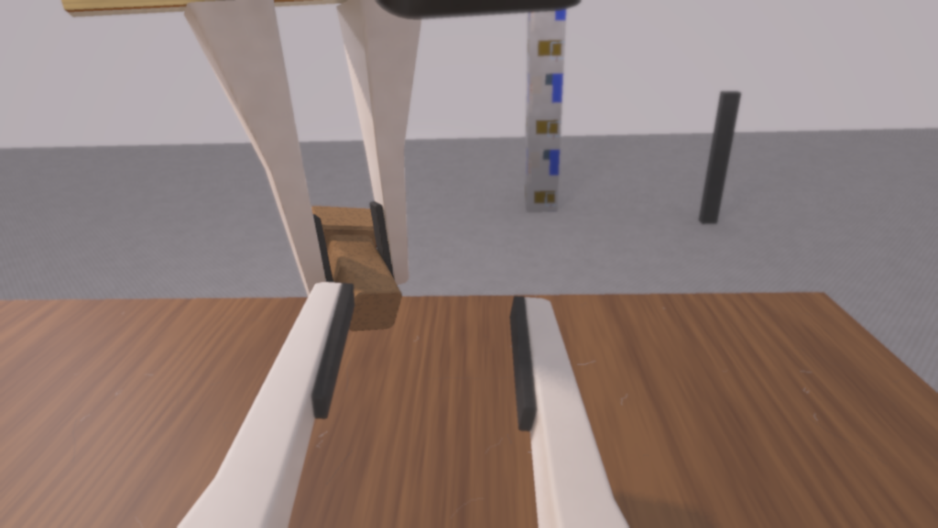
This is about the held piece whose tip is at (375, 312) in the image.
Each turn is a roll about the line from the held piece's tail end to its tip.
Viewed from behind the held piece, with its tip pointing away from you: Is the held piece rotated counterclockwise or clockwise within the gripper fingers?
Counterclockwise
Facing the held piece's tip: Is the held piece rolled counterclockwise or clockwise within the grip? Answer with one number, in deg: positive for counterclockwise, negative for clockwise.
-15
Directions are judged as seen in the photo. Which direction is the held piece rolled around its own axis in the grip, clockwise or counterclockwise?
Clockwise
